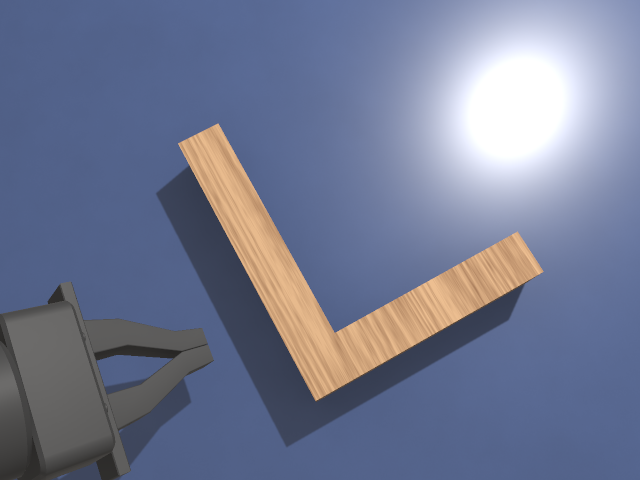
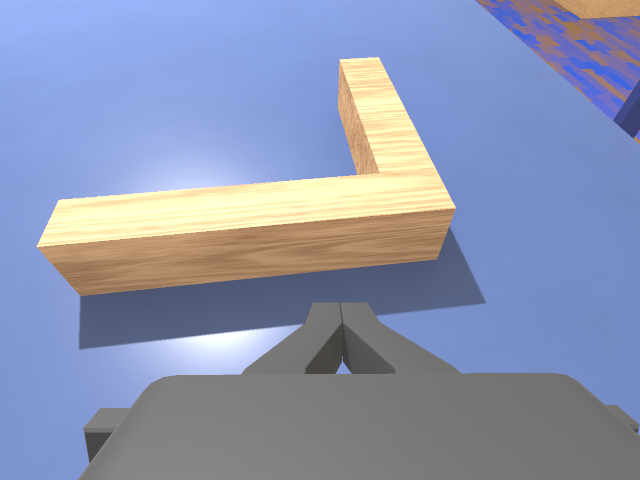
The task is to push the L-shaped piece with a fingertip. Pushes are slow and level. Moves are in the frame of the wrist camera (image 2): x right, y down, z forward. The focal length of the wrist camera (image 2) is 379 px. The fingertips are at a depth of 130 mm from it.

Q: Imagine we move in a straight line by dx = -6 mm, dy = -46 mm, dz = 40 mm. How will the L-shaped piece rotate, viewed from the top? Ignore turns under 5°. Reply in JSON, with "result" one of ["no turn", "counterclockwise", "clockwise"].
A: {"result": "no turn"}

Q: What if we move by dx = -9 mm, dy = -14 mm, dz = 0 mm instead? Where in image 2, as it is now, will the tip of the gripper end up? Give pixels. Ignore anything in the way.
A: [312, 279]

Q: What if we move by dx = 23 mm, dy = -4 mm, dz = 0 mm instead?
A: [405, 309]
